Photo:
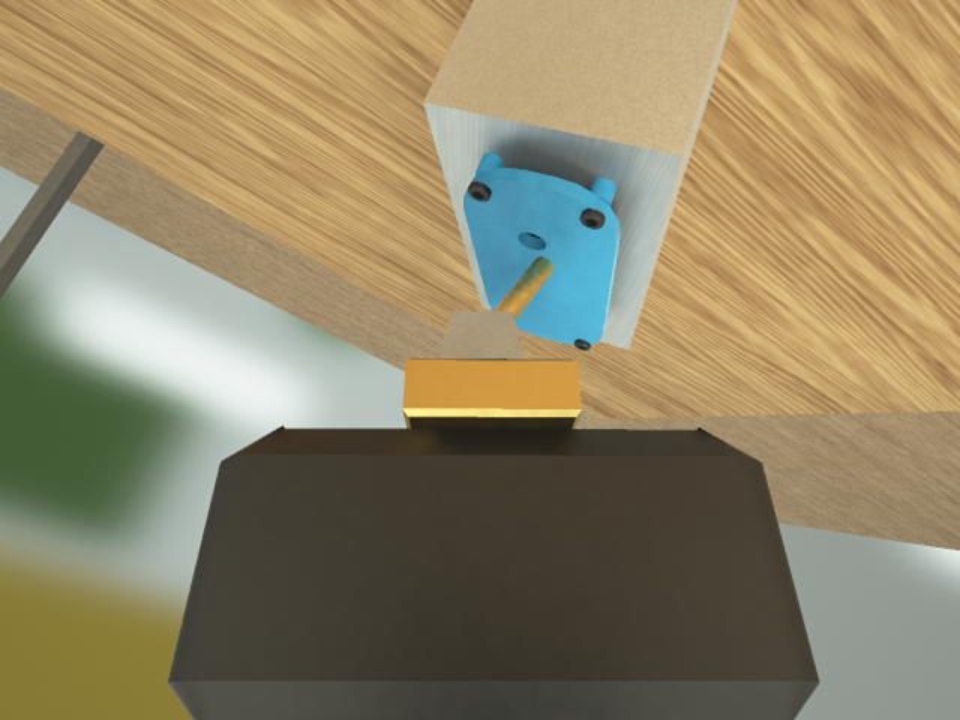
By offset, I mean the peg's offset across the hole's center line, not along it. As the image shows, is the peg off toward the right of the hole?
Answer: Yes
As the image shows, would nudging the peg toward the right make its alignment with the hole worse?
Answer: Yes
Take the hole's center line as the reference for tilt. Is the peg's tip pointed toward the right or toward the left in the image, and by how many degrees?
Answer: Toward the right, 15°
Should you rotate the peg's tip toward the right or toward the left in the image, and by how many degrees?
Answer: Toward the left, 15°
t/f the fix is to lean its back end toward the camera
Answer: false
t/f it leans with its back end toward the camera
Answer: true
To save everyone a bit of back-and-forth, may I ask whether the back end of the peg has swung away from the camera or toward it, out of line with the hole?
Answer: Toward
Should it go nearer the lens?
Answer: No
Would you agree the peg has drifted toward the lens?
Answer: Yes
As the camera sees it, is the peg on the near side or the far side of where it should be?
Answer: the near side
